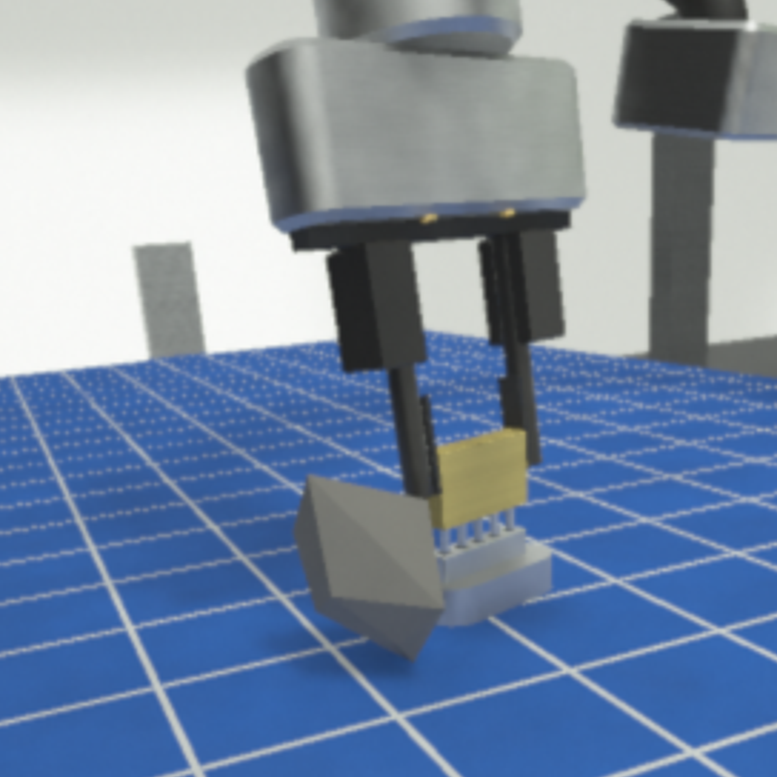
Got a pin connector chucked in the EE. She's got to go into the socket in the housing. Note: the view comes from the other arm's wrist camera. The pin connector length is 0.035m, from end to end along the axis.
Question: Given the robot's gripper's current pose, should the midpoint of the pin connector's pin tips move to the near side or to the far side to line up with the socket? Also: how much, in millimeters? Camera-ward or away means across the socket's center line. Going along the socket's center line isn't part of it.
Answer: Unclear from this view: somewhere between 10 mm to the near side and 4 mm to the far side. I'd look again from closer, or from another side.
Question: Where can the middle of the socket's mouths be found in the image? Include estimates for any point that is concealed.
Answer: [478, 540]
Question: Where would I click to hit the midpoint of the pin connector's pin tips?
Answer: [478, 539]
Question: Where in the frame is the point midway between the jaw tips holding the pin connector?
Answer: [477, 480]
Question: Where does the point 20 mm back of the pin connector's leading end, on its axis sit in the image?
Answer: [476, 483]
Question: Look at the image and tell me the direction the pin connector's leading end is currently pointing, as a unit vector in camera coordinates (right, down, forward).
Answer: [0.07, 0.94, 0.35]
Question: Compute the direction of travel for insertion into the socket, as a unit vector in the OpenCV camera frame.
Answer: [0.07, 0.94, 0.35]
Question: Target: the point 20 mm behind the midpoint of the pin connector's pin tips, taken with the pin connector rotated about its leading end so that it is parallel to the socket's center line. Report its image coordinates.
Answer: [476, 483]
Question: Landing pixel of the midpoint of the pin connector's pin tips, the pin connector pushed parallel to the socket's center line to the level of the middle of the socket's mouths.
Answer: [478, 540]
